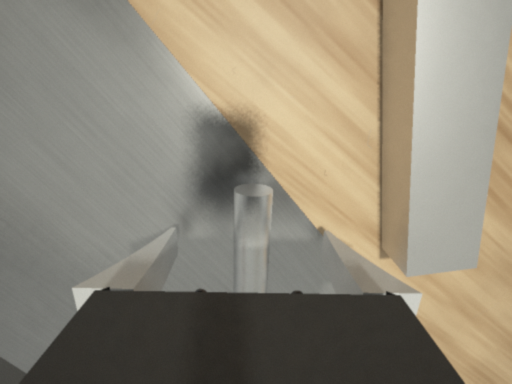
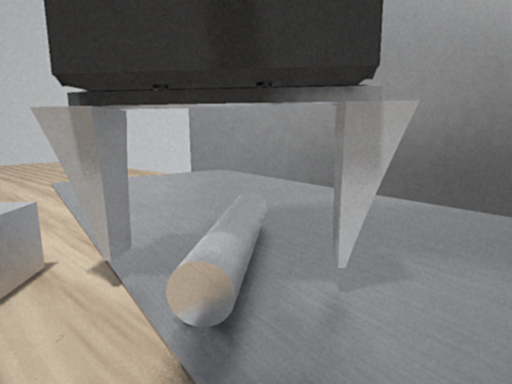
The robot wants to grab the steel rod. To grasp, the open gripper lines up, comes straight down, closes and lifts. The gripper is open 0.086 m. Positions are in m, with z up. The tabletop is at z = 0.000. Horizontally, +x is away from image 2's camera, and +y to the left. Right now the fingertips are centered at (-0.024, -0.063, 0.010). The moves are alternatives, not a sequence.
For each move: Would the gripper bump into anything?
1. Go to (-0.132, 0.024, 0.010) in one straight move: Yes
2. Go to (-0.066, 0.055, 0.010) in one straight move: Yes
